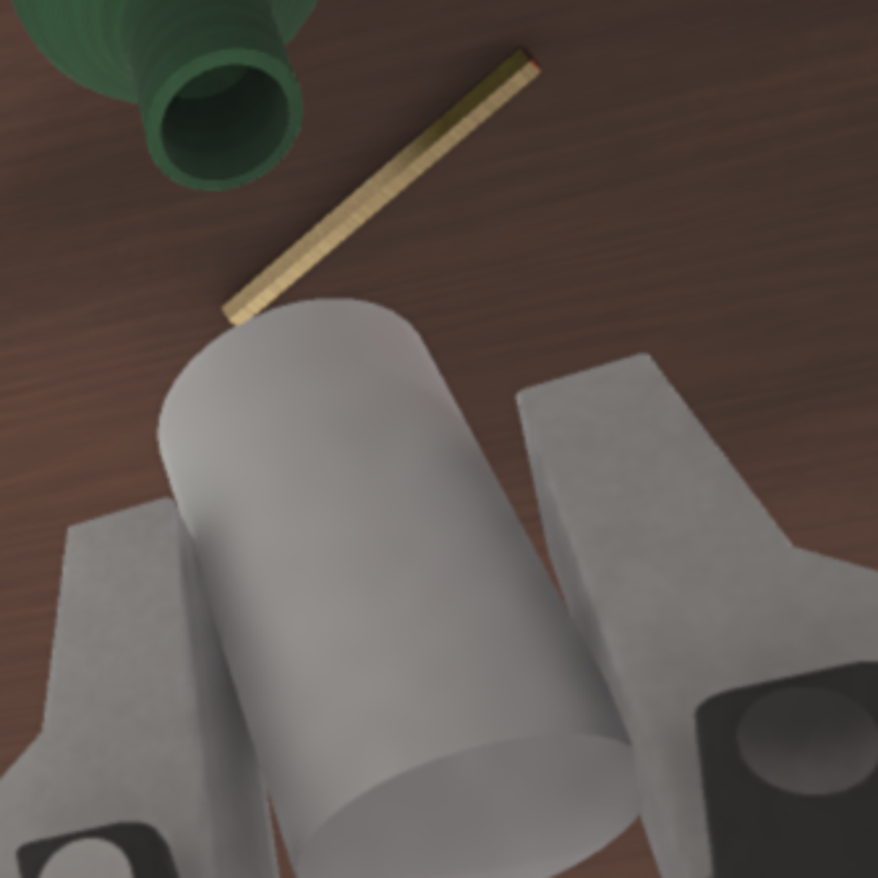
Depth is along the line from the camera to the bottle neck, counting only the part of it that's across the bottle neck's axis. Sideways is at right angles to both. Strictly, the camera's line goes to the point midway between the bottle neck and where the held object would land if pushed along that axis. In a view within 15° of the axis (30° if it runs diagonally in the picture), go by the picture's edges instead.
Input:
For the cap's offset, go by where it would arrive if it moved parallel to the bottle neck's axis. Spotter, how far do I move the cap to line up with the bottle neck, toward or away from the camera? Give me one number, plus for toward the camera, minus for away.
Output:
+5 mm
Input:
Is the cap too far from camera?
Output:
Yes
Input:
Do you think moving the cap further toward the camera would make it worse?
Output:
No
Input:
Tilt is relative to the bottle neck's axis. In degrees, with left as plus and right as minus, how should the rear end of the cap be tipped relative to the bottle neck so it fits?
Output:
+5°
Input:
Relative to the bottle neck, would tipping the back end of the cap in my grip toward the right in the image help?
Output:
No
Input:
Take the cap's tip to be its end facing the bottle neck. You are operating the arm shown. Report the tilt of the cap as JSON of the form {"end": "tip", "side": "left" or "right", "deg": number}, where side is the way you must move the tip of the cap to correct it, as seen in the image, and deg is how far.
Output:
{"end": "tip", "side": "right", "deg": 5}
